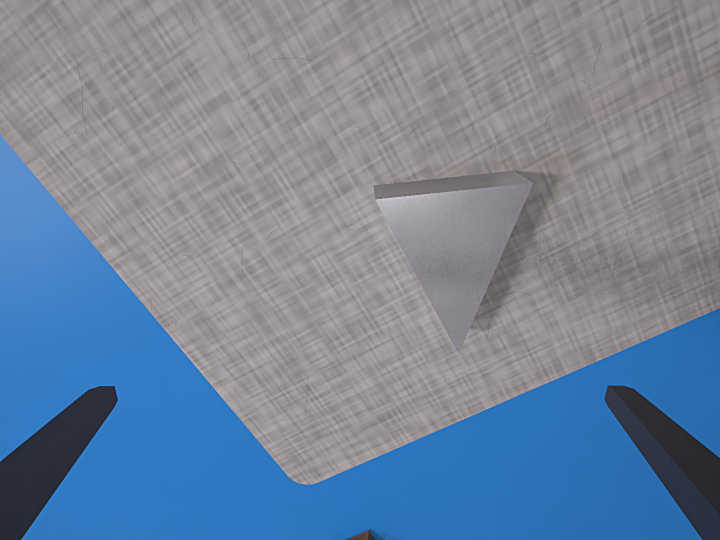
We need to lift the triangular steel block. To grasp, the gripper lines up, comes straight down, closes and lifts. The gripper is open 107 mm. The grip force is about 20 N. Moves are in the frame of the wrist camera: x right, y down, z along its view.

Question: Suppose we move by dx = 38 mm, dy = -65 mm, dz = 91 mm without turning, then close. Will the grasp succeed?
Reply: No

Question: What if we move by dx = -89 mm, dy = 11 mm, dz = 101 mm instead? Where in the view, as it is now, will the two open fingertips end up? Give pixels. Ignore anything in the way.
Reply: [33, 357] and [278, 356]

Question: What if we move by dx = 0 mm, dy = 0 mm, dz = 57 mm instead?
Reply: [204, 348] and [517, 348]

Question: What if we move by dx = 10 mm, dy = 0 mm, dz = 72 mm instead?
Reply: [244, 342] and [531, 341]

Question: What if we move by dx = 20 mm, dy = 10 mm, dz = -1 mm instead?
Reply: [205, 440] and [701, 439]

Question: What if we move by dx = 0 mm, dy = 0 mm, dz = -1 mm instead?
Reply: [113, 394] and [608, 393]

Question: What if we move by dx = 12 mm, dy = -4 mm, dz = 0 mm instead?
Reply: [169, 373] and [659, 372]

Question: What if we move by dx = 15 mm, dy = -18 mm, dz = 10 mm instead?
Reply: [202, 306] and [648, 305]
